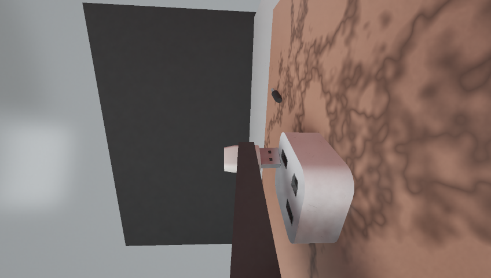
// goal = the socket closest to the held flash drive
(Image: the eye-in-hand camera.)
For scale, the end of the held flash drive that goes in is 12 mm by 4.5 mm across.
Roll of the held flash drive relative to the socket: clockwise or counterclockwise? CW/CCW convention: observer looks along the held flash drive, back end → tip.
Clockwise
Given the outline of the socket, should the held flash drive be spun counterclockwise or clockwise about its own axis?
Counterclockwise
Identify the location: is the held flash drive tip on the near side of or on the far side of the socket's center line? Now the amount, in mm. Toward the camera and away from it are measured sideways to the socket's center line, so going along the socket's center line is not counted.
Can't tell exactly from this view: probably between 1.0 mm to the far side and 11.0 mm to the far side. I'd look again from closer, or from another side.
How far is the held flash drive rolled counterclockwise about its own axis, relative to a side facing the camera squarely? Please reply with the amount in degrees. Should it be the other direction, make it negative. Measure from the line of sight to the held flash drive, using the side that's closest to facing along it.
32
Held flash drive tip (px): (279, 157)
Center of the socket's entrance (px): (284, 158)
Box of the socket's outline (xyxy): [281, 149, 287, 168]
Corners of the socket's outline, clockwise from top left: (282, 149), (287, 160), (286, 168), (281, 156)
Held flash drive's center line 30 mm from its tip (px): (229, 158)
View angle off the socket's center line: 76°
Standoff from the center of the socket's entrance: 2.3 mm
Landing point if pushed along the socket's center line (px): (282, 157)
